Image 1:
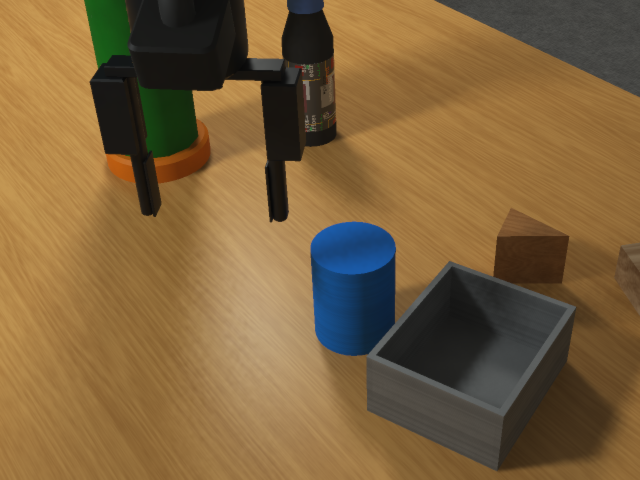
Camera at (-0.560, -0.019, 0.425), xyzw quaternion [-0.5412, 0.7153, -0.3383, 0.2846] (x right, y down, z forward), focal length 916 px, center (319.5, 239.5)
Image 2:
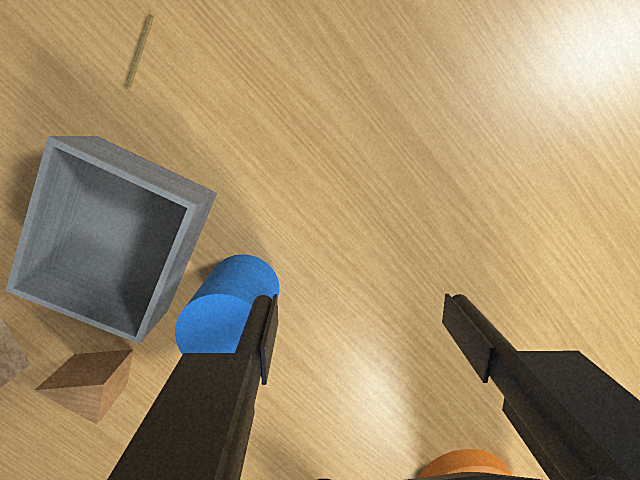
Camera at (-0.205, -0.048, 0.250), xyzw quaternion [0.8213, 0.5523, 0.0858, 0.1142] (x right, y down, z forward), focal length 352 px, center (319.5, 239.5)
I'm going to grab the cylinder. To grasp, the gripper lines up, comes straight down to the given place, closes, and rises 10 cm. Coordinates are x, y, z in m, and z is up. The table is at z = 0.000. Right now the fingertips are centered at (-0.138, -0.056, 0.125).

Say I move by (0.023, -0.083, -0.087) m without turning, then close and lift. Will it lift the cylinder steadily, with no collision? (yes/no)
yes

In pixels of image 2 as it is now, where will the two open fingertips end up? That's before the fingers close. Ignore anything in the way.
(190, 319) and (287, 318)

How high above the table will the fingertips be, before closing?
0.038 m

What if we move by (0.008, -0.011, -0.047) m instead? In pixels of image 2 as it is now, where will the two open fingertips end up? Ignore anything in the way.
(274, 287) and (396, 287)

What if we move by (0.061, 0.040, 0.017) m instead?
(436, 427) and (605, 426)

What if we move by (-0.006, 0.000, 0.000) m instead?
(271, 295) and (438, 295)

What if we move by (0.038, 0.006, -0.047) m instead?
(325, 323) and (444, 322)

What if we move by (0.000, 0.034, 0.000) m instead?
(359, 277) and (528, 277)

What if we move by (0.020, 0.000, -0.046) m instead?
(302, 300) and (423, 299)

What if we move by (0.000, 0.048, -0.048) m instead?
(374, 232) and (500, 231)

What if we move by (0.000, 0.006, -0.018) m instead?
(293, 285) and (441, 284)
